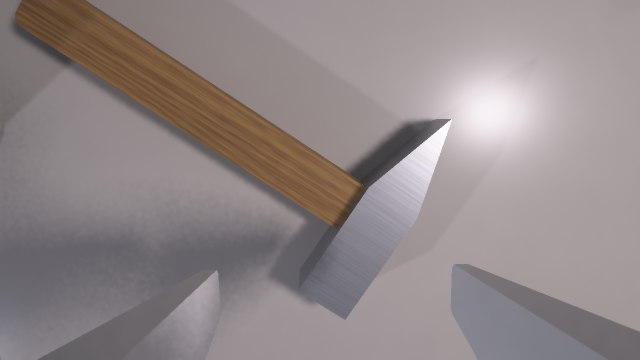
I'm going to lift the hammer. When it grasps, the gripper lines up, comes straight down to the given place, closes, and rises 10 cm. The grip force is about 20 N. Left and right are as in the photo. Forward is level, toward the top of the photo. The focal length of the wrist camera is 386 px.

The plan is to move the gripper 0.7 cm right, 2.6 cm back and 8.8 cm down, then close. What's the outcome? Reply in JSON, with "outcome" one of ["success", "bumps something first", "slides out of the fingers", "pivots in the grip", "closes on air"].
{"outcome": "pivots in the grip"}
